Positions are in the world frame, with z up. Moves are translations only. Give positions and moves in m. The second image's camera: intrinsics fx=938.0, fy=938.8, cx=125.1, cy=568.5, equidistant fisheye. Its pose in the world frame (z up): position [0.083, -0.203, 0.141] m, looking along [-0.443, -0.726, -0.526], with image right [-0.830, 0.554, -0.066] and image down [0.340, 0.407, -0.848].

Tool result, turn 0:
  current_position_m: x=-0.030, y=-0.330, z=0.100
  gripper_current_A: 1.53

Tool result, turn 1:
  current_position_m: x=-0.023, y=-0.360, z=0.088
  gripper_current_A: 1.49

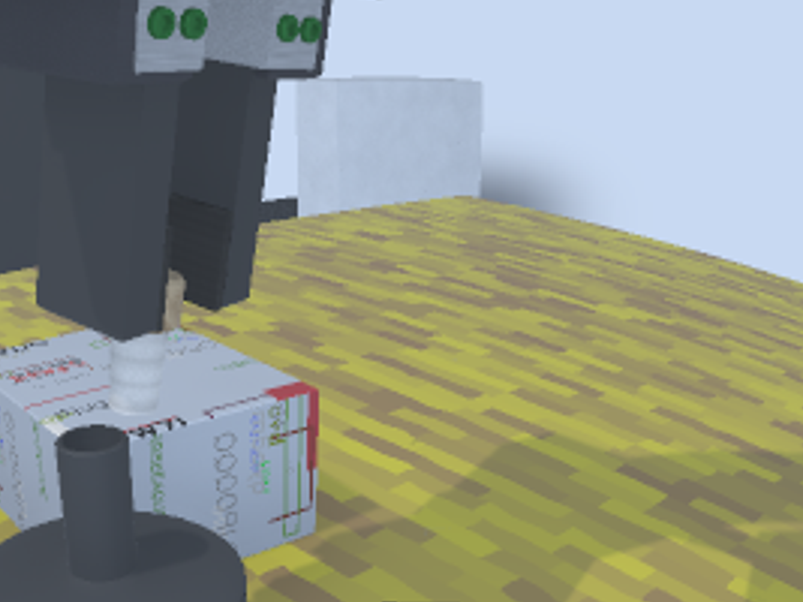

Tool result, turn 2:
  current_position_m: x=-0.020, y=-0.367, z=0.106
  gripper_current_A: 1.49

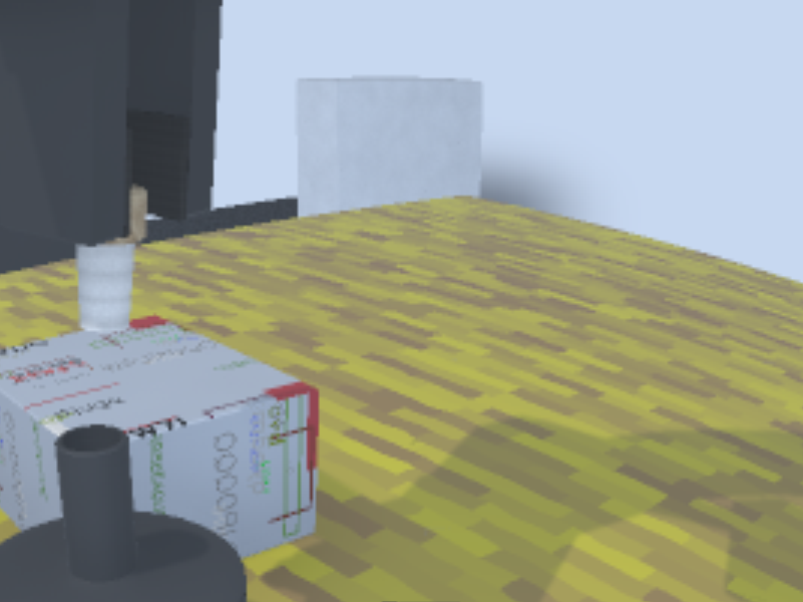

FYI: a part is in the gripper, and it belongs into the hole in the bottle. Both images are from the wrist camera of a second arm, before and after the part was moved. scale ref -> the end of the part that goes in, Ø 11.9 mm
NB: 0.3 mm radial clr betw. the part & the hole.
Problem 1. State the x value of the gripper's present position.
-0.020
